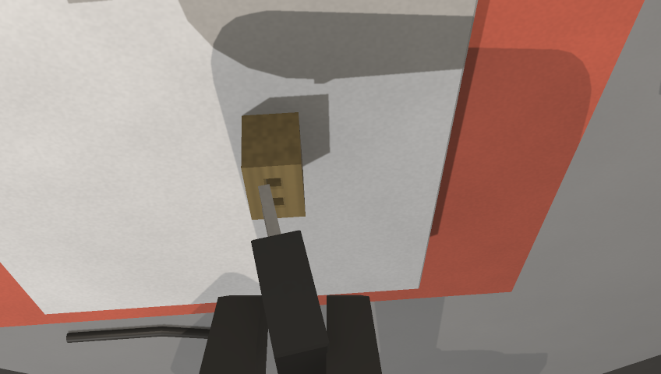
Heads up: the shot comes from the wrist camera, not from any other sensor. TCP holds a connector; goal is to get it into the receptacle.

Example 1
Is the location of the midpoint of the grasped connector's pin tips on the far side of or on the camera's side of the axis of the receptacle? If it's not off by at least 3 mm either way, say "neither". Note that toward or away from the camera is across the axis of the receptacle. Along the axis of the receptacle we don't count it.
Camera's side
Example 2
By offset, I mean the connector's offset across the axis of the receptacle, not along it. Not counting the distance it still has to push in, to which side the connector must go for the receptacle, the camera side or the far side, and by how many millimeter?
To the far side, 9.5 mm.
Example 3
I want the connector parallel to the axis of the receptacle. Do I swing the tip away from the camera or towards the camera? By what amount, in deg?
Towards, 1°
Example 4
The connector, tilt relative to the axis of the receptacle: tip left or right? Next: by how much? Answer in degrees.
Left, 10°
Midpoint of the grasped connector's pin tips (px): x=266, y=199
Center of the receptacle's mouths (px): x=275, y=193
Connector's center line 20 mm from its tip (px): x=296, y=335
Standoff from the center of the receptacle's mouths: 7.7 mm
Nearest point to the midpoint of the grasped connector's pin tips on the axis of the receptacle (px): x=276, y=236
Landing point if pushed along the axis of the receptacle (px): x=265, y=154
